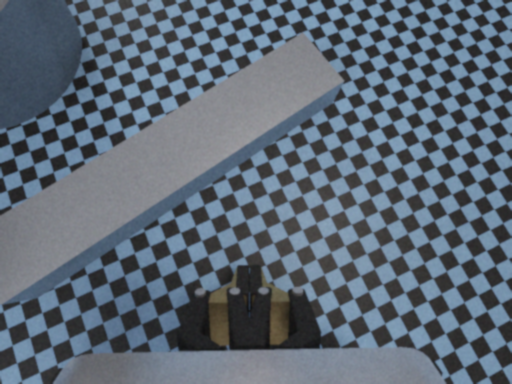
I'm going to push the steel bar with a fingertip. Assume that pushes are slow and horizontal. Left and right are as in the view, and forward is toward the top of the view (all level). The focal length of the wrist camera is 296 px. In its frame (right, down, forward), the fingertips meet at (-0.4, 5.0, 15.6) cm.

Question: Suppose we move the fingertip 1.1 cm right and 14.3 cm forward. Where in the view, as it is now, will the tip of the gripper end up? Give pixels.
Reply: (267, 50)

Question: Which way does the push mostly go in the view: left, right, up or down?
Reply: up

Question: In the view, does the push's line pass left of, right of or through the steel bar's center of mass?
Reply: Right of it

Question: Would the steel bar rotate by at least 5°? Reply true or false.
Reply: true
